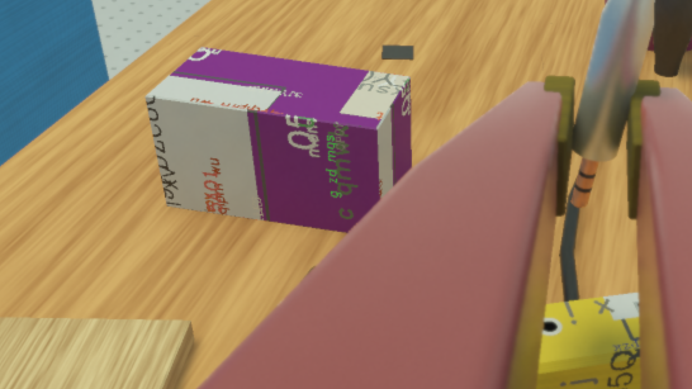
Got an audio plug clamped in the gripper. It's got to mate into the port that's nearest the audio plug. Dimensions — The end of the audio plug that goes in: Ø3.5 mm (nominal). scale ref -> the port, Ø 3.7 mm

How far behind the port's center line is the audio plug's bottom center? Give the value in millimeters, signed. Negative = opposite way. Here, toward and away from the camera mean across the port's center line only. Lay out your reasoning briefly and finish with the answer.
Bottom at (578, 204), port at (549, 326)
Gap along the axis ≈ 36.0 mm
Pushed straight in, it lands at (564, 332)
Its miss has a component of 4.5 px toward the viewer
Scale that way ≈ 3.01 px/mm
Offset = 4.5 / 3.01 = 1.5 mm
Answer: -1.5

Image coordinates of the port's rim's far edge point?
(550, 321)

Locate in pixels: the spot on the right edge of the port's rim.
(557, 327)

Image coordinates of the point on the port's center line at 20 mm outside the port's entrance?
(556, 258)
